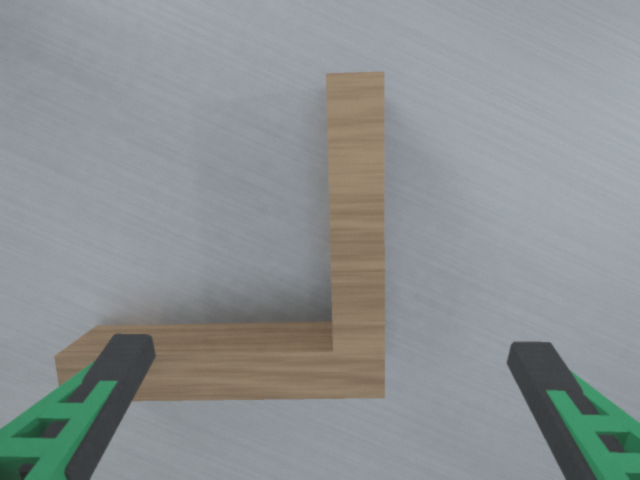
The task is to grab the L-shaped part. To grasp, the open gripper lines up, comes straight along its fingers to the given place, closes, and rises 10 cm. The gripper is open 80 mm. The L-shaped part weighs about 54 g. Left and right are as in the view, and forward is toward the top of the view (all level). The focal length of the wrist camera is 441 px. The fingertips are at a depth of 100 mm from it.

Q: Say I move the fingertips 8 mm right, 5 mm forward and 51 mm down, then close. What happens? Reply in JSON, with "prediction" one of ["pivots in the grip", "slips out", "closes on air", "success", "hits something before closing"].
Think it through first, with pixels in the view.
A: Open fingertips: (236, 267) and (473, 271)
Their height above the table: 17 mm
Way in: clear.
The fingers overlap it by 10 mm from their tips.
Width at the pads: 16 mm
Once gripped, the pads press on it head-on.
Weight: about 54 g
Center of mass: (281, 297)
The pads can hold that.
Answer: {"prediction": "success"}

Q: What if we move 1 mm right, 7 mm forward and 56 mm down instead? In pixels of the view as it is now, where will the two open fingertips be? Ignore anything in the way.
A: (218, 258) and (448, 262)

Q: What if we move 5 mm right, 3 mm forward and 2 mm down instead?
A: (178, 330) and (526, 337)

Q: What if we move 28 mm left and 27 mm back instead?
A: (50, 449) and (381, 458)
